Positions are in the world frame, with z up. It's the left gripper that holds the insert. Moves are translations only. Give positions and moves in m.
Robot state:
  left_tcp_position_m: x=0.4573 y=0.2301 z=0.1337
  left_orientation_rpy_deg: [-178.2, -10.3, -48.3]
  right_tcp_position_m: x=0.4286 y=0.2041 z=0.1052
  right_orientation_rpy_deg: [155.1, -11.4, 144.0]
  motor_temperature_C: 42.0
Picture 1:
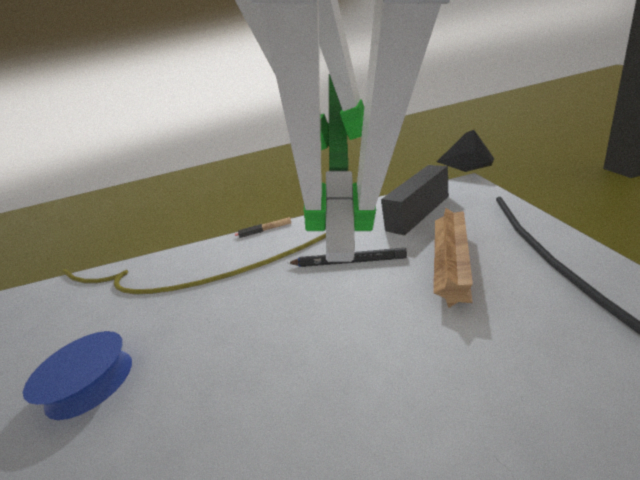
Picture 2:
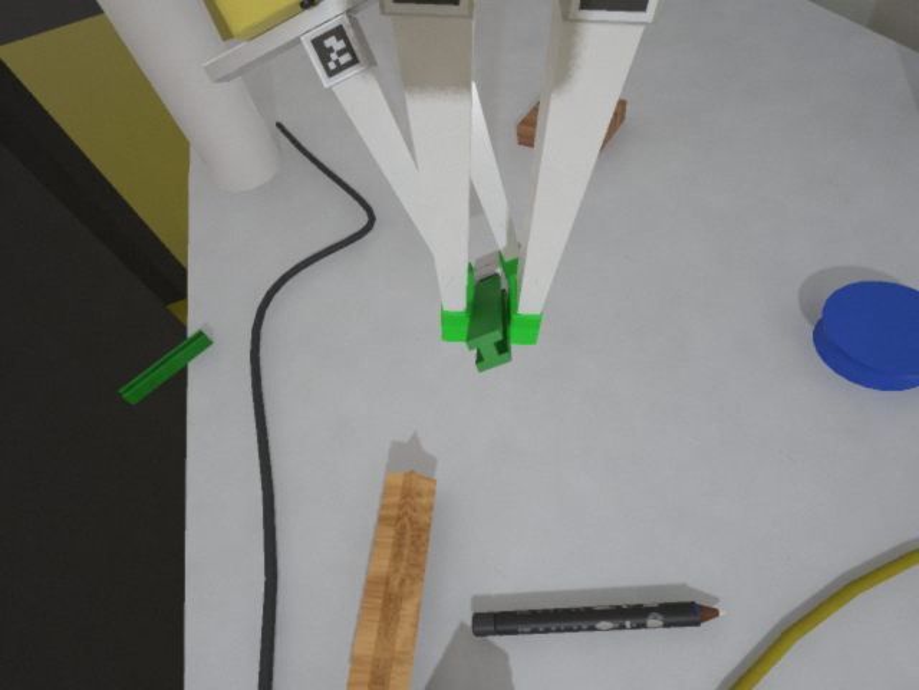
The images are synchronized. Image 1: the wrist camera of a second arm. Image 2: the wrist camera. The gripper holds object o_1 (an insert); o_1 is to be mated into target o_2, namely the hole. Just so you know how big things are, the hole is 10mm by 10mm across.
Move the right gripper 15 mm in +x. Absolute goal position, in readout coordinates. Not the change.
x=0.4436 y=0.2041 z=0.1052
